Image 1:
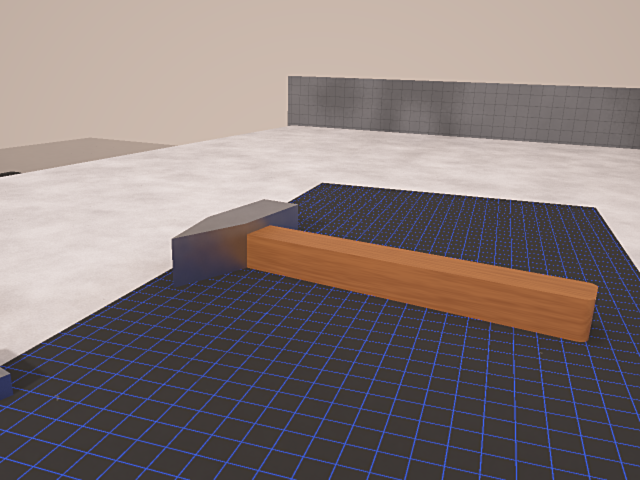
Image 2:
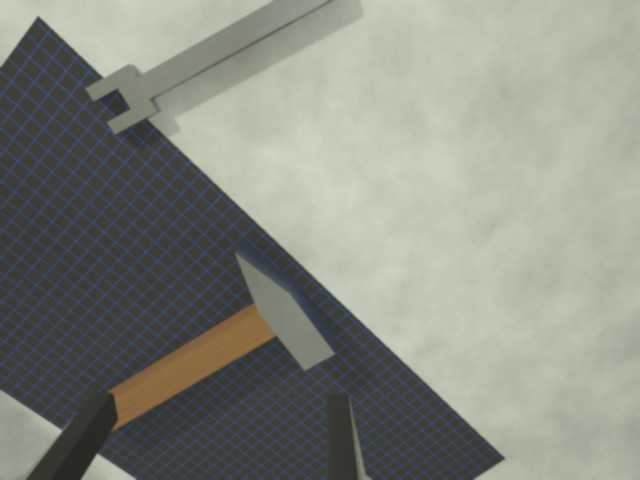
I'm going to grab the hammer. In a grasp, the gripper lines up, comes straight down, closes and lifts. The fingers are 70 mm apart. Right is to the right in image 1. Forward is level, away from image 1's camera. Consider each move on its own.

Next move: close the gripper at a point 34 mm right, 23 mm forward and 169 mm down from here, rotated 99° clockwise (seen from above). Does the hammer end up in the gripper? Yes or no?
No

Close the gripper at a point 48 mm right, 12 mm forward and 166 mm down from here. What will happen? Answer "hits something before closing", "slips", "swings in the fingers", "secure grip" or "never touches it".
hits something before closing
